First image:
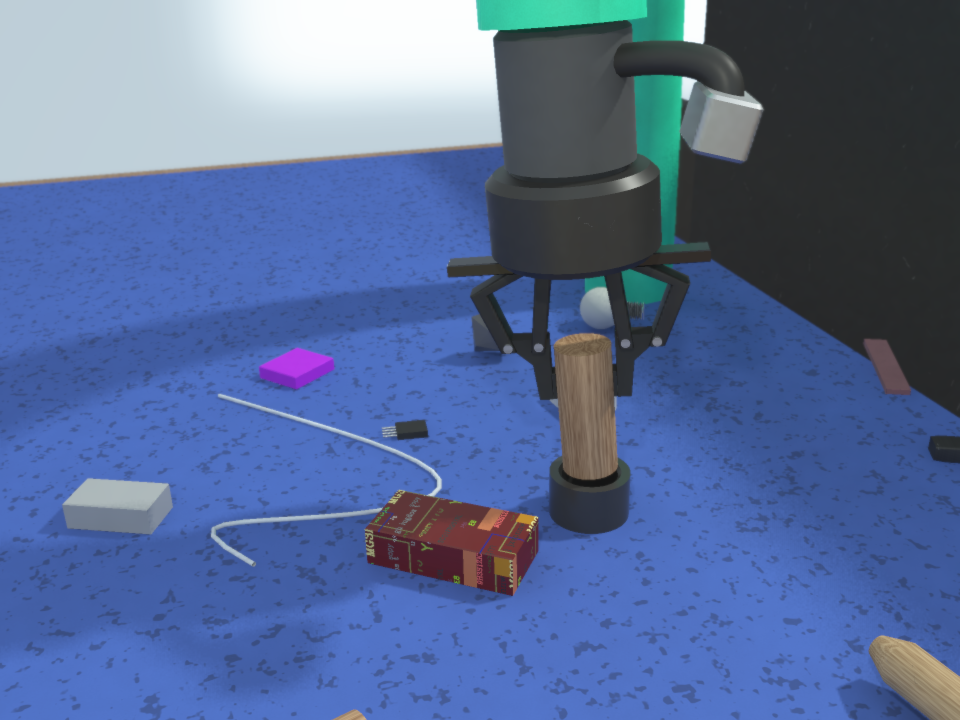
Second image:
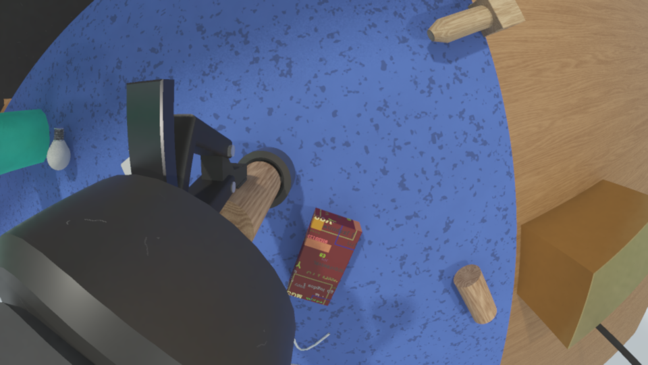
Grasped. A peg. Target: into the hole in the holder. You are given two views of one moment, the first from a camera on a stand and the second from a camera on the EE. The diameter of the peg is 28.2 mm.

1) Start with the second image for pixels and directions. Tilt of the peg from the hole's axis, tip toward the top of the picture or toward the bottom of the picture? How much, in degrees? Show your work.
Tip at (260, 181)
50 mm back along its center line: (236, 211)
If it were straight, that would be at (236, 204)
The difference has a component of 7.7 px toward the bottom of the picture
At about 1.88 px/mm, that's 7.7 / 1.88 = 4.1 mm
Its rear end leans asin(4.1 / 50) = 5° that way, so its tip points toward the top of the picture
Answer: Up, 5 deg

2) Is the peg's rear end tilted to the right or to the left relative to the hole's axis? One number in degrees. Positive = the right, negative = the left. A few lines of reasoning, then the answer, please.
Tip at (260, 181)
50 mm back along its center line: (236, 211)
If it were straight, that would be at (236, 204)
The difference has a component of 0.6 px to the left
At about 1.82 px/mm, that's 0.6 / 1.82 = 0.3 mm
Its rear end leans asin(0.3 / 50) = 0° that way
Answer: 0
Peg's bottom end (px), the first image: (590, 465)
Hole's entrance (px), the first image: (589, 470)
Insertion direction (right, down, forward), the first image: [0.02, 0.91, 0.41]
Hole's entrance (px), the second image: (261, 180)
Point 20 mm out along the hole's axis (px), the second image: (253, 187)
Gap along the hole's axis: 3.1 mm
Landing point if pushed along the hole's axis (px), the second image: (261, 180)
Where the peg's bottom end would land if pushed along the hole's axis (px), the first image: (590, 470)

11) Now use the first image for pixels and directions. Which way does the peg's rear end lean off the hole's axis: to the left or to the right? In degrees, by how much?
Left, 5 deg

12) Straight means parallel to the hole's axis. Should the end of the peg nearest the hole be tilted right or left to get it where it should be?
left
